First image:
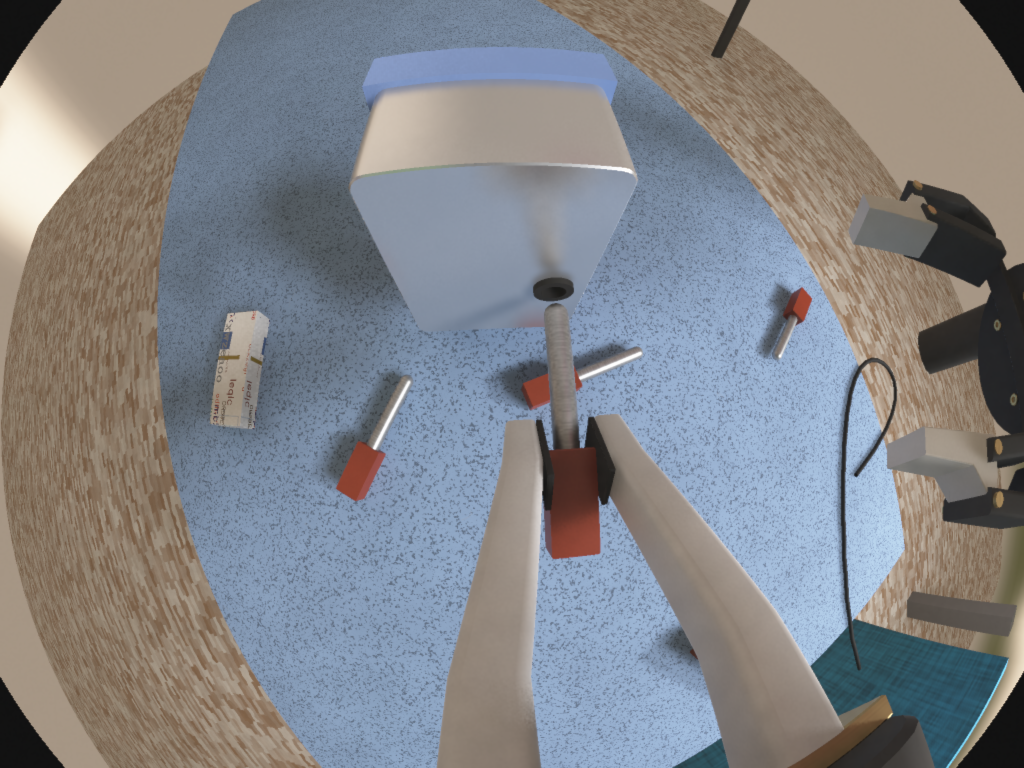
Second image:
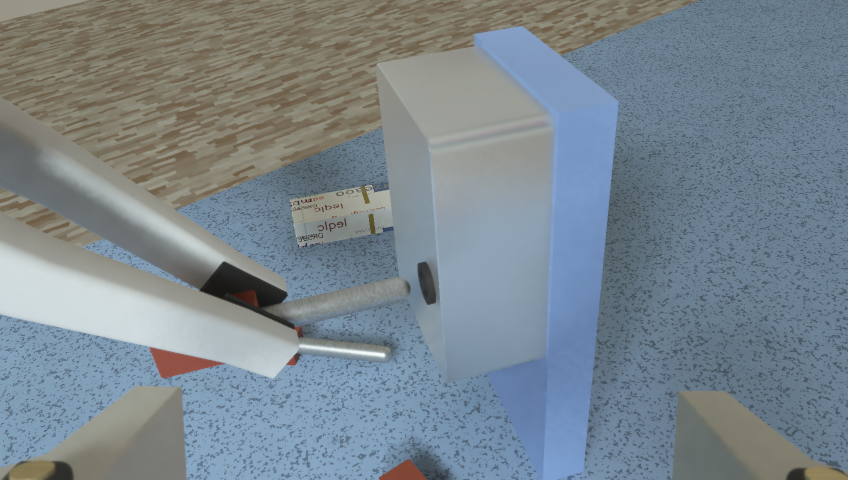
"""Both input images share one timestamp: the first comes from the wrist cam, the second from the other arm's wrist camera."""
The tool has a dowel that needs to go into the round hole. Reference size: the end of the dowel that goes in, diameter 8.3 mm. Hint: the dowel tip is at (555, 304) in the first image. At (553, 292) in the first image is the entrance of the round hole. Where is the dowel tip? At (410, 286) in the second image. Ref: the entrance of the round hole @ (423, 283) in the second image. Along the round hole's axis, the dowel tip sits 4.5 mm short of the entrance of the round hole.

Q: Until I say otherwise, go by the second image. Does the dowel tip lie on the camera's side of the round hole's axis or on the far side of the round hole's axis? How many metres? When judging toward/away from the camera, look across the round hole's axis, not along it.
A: 0.0000 m
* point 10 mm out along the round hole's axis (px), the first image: (556, 319)
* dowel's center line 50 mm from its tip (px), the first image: (567, 455)
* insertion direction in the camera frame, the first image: [-0.05, -0.97, 0.22]
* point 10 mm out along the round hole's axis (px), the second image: (393, 290)
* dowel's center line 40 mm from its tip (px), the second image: (287, 315)
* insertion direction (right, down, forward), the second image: [0.96, -0.22, 0.20]
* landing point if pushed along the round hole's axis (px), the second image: (423, 283)
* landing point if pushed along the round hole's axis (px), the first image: (553, 292)
